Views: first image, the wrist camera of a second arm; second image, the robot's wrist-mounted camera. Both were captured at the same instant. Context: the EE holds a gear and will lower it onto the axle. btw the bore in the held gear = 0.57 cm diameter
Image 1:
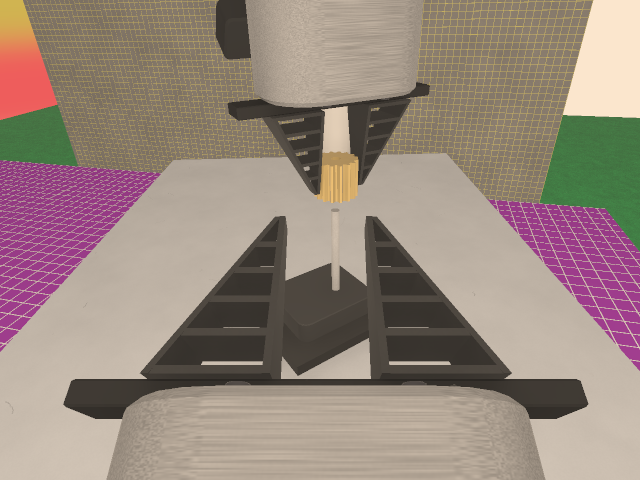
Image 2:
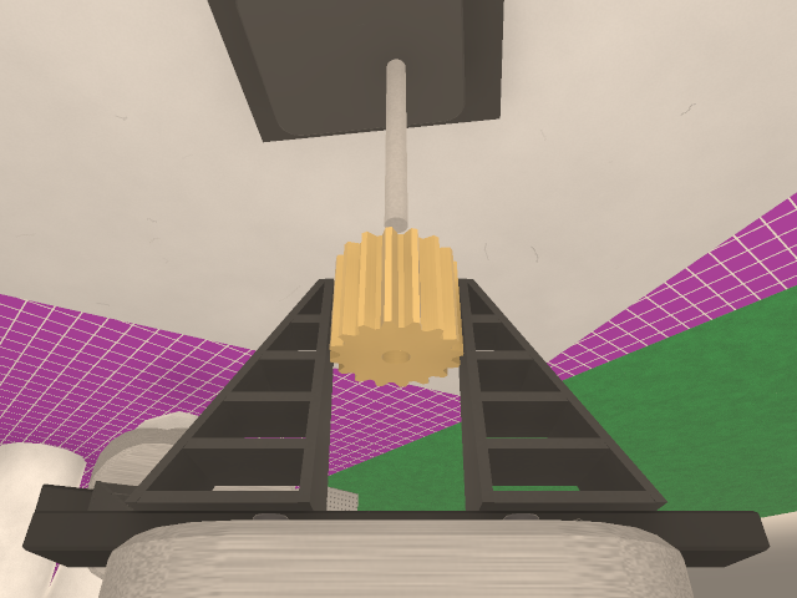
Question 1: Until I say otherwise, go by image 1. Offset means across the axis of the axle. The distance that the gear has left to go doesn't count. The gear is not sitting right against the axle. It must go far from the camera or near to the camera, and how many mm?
Far from the camera, by 0.9 mm.
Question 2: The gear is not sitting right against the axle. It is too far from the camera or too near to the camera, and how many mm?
Too near to the camera, by 0.9 mm.
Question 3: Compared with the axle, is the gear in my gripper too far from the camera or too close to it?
It's too close to the camera.
